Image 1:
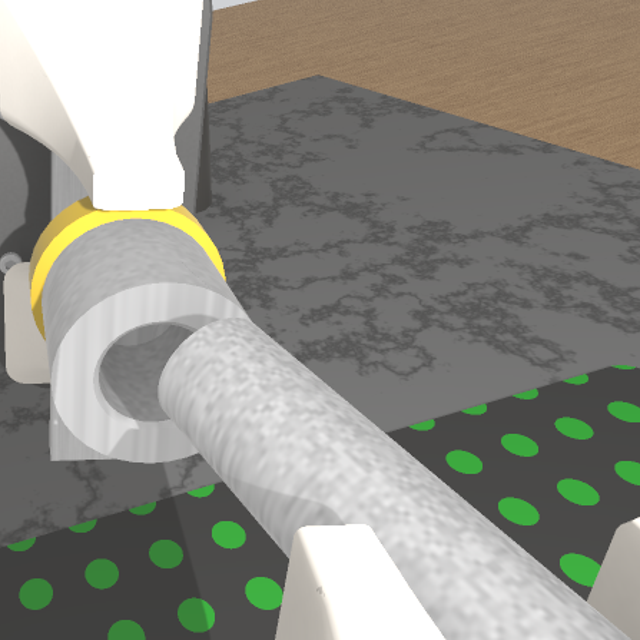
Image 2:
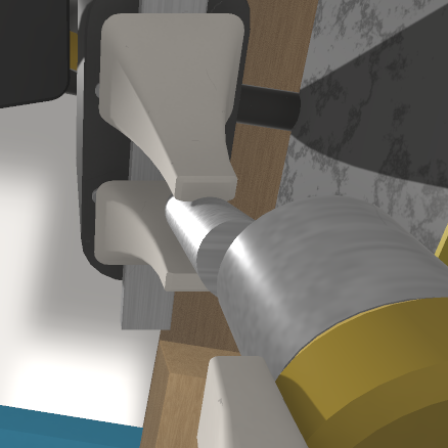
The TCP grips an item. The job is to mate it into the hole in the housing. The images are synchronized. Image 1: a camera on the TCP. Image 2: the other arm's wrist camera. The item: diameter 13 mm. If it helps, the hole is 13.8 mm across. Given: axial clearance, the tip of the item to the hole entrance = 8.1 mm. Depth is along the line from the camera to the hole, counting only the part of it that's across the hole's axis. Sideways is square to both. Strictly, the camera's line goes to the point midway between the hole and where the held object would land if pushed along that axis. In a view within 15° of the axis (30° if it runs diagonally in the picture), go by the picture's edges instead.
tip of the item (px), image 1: (212, 370)
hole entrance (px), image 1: (158, 378)
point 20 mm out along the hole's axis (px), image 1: (204, 505)
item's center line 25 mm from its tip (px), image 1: (416, 574)
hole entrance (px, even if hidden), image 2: (310, 276)
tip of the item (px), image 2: (239, 261)
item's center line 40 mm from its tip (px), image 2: (195, 214)
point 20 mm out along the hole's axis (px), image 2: (258, 202)
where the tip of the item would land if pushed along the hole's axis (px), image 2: (258, 297)
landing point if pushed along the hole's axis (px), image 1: (192, 330)
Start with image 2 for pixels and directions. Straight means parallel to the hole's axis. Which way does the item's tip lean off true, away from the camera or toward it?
Toward
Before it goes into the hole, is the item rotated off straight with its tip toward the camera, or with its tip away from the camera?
It's rotated with its tip toward the camera.
